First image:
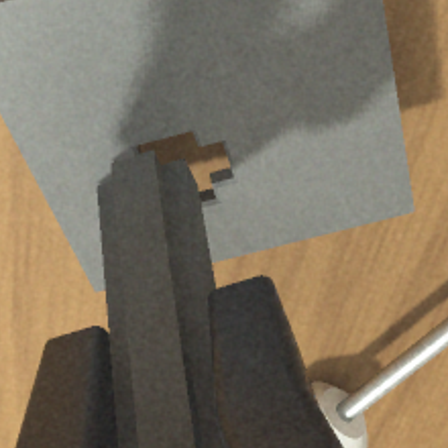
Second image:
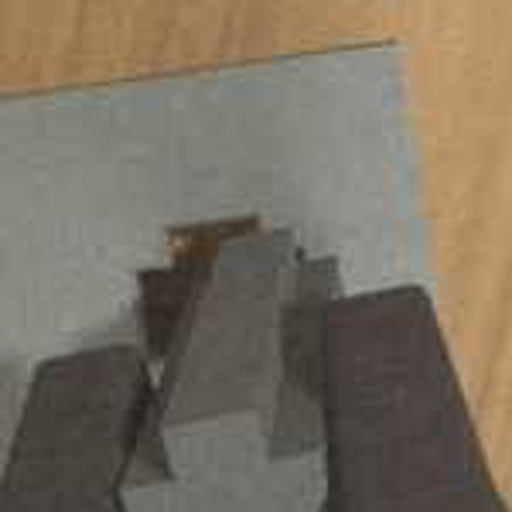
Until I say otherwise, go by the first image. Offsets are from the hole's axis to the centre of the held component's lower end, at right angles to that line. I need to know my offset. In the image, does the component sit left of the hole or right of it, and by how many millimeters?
Left of it, 4 mm
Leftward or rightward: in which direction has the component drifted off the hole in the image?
Leftward
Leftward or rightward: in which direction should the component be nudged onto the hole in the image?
Rightward
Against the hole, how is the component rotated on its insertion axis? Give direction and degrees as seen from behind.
Anticlockwise 4°
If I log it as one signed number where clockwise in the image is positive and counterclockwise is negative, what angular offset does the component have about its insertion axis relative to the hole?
-4°
